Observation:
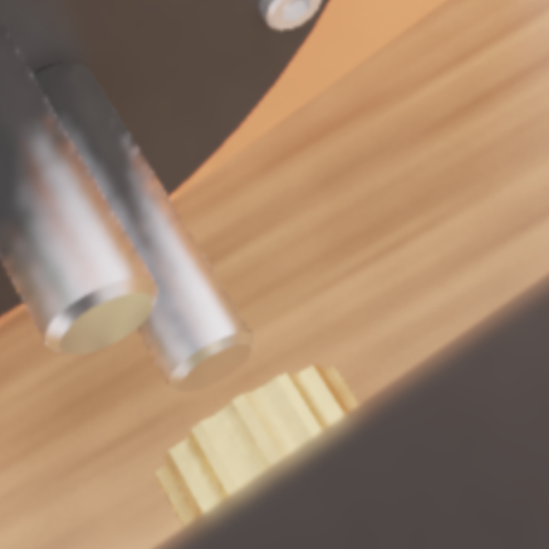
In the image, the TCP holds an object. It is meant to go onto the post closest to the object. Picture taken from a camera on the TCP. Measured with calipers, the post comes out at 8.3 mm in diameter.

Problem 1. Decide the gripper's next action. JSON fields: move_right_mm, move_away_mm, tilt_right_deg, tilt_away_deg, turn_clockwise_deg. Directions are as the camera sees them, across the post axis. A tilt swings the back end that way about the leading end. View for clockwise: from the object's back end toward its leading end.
{"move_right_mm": 0.1, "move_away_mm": 0.0, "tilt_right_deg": 0, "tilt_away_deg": 0, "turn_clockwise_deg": 0}

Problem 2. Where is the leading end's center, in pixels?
(249, 426)

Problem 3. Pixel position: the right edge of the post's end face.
(251, 347)

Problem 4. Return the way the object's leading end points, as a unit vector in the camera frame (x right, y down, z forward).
[-0.52, -0.78, 0.35]

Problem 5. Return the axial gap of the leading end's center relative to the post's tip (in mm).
5.8

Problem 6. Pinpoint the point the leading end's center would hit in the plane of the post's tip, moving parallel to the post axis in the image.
(215, 368)
